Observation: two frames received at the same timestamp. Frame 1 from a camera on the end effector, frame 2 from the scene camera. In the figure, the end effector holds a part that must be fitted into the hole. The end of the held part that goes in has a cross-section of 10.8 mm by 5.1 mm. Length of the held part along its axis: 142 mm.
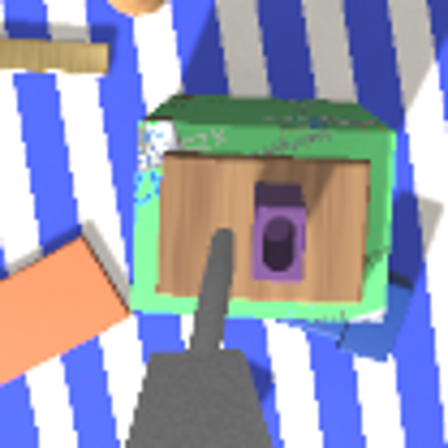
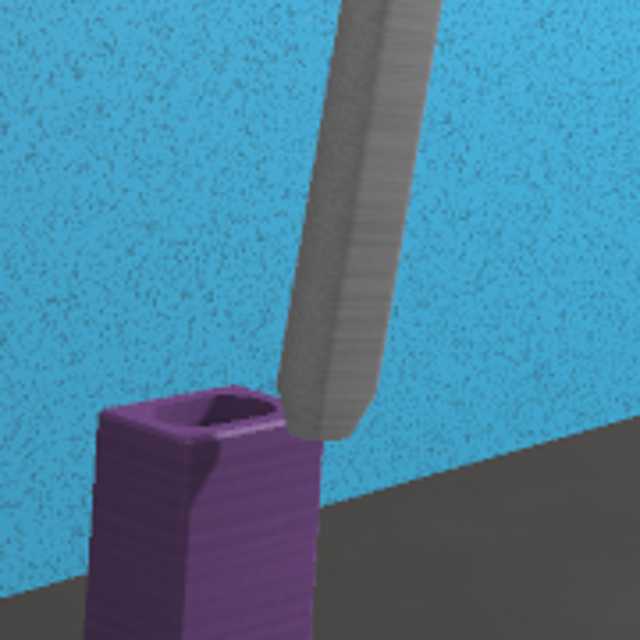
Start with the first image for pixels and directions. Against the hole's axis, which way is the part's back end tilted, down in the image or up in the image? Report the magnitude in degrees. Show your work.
Leading end at (224, 244)
50 mm back along its center line: (208, 331)
If it were straight, that would be at (216, 300)
The difference has a component of 31.7 px down in the image
At about 5.23 px/mm, that's 31.7 / 5.23 = 6.1 mm
Its back end leans asin(6.1 / 50) = 7° that way, so its leading end points up in the image
Final answer: down, 7°

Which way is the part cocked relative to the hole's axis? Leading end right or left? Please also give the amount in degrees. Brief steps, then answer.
Leading end at (224, 244)
50 mm back along its center line: (208, 331)
If it were straight, that would be at (216, 300)
The difference has a component of 8.5 px left
At about 5.53 px/mm, that's 8.5 / 5.53 = 1.5 mm
Its back end leans asin(1.5 / 50) = 2° that way, so its leading end points right
Final answer: right, 2°

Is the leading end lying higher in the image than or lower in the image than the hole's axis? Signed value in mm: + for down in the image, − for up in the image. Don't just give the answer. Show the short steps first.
Leading end at (224, 244), hole at (279, 244)
Gap along the axis ≈ 0.5 mm
Pushed straight in, it lands at (224, 244)
Its miss has a component of 0.2 px up in the image
Scale that way ≈ 4.27 px/mm
Offset = 0.2 / 4.27 = 0.0 mm
Final answer: 0.0

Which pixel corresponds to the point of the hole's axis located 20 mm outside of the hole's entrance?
(281, 263)

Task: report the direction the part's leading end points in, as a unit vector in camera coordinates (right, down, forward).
[0.09, -0.08, 0.99]

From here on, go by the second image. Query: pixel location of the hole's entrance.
(212, 410)

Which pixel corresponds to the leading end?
(318, 435)

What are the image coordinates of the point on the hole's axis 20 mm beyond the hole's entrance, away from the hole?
(227, 185)

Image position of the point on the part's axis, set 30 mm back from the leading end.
(377, 88)

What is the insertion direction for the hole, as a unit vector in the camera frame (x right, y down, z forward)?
[-0.07, 1.00, 0.02]

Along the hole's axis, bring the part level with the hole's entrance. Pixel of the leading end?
(318, 441)
